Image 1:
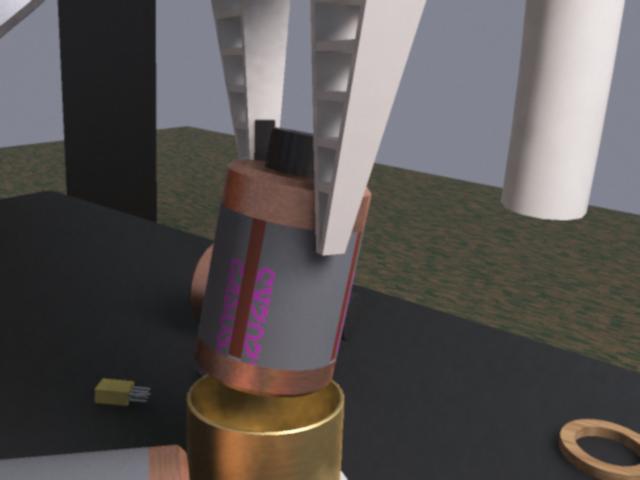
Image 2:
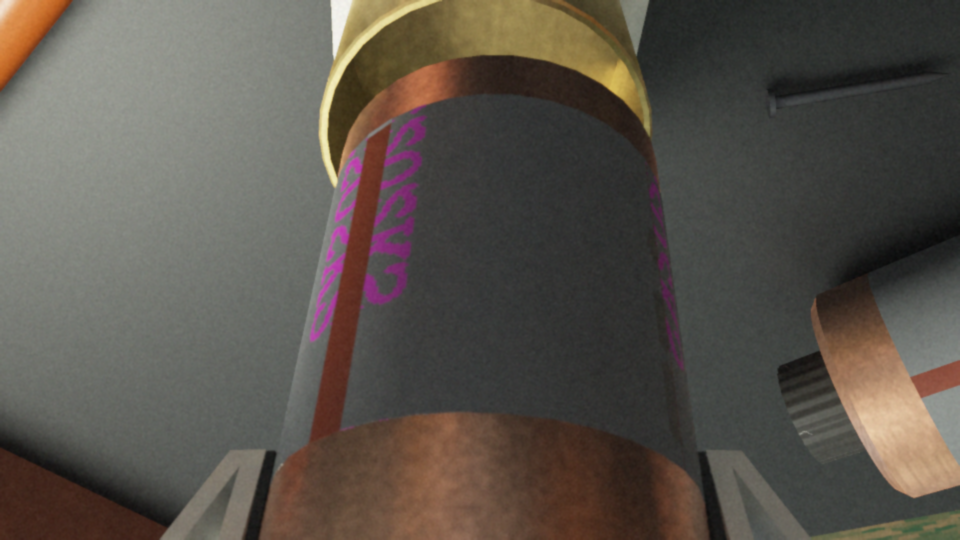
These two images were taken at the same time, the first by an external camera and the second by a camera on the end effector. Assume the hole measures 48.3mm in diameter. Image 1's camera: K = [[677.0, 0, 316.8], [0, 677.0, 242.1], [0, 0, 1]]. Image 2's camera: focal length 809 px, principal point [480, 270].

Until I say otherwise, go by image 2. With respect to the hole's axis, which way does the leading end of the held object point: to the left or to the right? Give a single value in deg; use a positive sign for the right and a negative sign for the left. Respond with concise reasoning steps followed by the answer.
Leading end at [498, 175]
50 mm back along its center line: [486, 504]
If it were straight, that would be at [504, 465]
The difference has a component of 19.1 px to the left
At about 9.75 px/mm, that's 19.1 / 9.75 = 2.0 mm
Its back end leans asin(2.0 / 50) = 2° that way, so its leading end points to the right
Answer: 2

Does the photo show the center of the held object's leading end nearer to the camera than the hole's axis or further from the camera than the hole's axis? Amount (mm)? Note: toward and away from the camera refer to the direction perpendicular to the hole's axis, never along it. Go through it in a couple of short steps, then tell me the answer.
Image 2: leading end at [498, 175], hole at [485, 148]
Image 1: leading end at [262, 368], hole at [266, 393]
Let g be the gap along the axis, d the offset away from image 2's camera, and s the offset to the right in image 2
s ≈ 1.9 mm
In image 2 it looks 3.9 mm out along the axis: 0.54 g + 0.84 d - 0.01 s = 3.9
In image 1 it looks 7.8 mm out along the axis: 0.9 g + 0.18 d + 0.4 s = 7.8
Solving: g = 7.9 mm, d = -0.4 mm
Answer: nearer, 0.4 mm

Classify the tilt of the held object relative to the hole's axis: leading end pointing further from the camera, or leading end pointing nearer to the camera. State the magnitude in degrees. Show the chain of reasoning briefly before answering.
Leading end at [498, 175]
50 mm back along its center line: [486, 504]
If it were straight, that would be at [504, 465]
The difference has a component of 44.6 px further from the camera
At about 5.59 px/mm, that's 44.6 / 5.59 = 8.0 mm
Its back end leans asin(8.0 / 50) = 9° that way, so its leading end points nearer to the camera
Answer: nearer, 9°

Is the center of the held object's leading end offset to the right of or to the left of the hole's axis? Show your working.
Leading end at [498, 175], hole at [485, 148]
Gap along the axis ≈ 7.9 mm
Pushed straight in, it lands at [497, 145]
Its miss has a component of 12.5 px to the right
Scale that way ≈ 6.54 px/mm
Offset = 12.5 / 6.54 = 1.9 mm
Answer: right

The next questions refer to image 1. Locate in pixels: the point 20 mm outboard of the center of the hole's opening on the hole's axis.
[267, 335]

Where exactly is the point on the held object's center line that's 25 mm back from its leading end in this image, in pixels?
[277, 295]

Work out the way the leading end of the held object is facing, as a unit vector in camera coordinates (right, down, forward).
[-0.20, 0.96, 0.19]

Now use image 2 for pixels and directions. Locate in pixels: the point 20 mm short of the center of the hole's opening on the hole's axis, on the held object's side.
[485, 230]

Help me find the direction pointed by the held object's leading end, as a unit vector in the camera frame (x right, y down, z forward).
[0.04, -0.77, 0.63]

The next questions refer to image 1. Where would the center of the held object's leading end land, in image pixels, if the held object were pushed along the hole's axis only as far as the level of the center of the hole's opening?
[262, 391]

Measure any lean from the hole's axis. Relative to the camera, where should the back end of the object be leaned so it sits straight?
Toward the camera
